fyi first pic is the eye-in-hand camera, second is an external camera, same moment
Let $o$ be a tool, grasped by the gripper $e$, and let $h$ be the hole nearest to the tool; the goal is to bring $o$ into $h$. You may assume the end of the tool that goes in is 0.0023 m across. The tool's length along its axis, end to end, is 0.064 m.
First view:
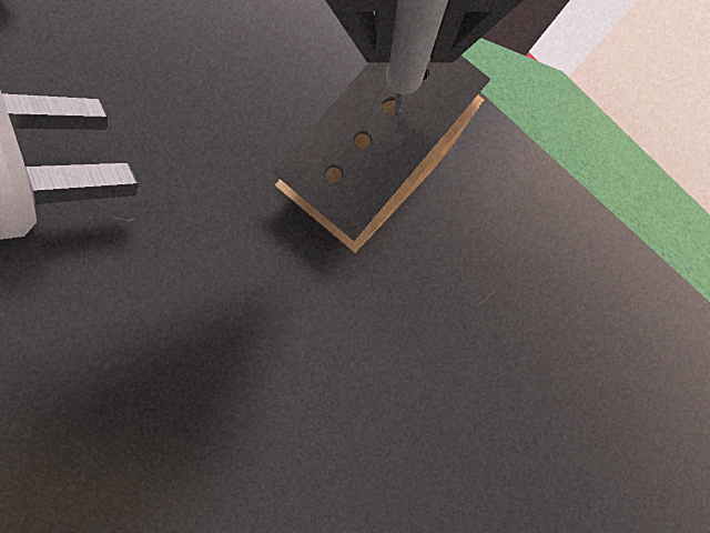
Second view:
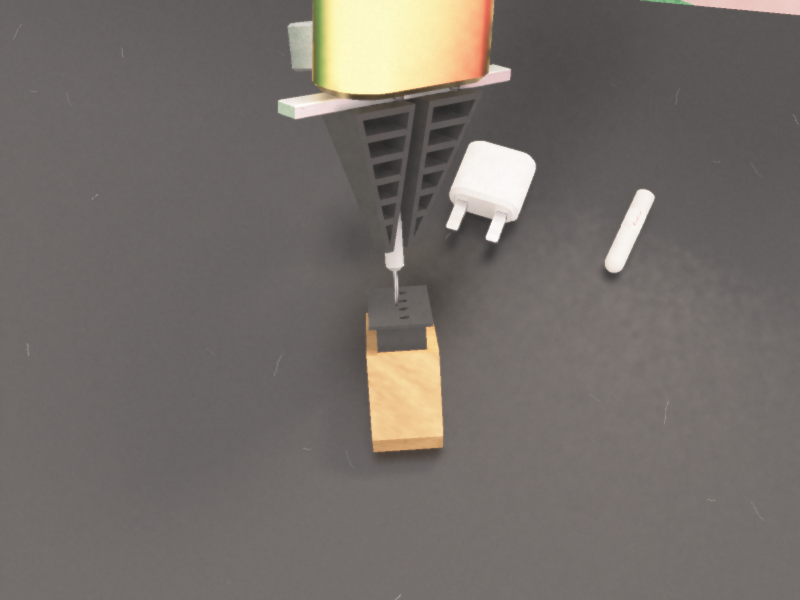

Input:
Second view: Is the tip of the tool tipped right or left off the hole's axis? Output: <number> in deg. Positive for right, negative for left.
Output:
0
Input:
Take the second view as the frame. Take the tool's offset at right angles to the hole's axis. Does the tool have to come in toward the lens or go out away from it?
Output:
in
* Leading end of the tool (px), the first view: (395, 115)
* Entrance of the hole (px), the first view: (391, 106)
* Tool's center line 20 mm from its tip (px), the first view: (403, 79)
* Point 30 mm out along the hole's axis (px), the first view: (403, 43)
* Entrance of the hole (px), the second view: (403, 308)
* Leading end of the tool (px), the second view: (397, 307)
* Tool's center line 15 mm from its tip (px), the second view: (395, 278)
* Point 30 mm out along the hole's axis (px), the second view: (399, 249)
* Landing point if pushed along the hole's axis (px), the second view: (397, 308)
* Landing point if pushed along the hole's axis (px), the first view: (395, 115)
